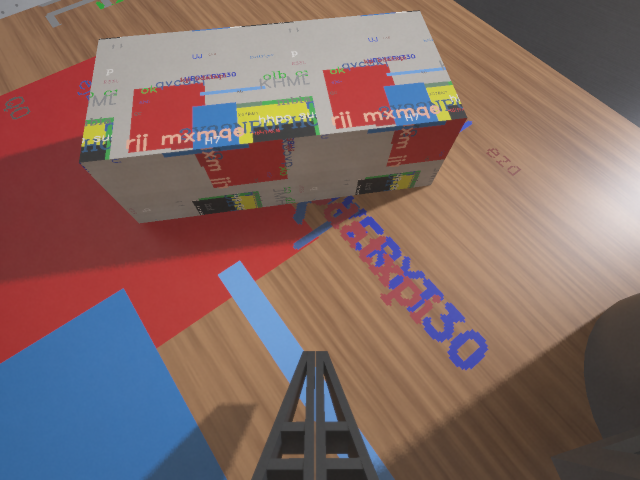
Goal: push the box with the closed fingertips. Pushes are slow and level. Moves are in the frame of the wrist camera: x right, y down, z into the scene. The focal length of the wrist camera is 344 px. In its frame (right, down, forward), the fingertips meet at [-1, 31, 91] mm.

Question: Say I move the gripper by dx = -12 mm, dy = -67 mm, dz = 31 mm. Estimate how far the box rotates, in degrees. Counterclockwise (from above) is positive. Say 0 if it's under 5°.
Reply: 0

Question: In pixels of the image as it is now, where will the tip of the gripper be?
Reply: [282, 139]

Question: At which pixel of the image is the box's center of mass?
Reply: [278, 117]
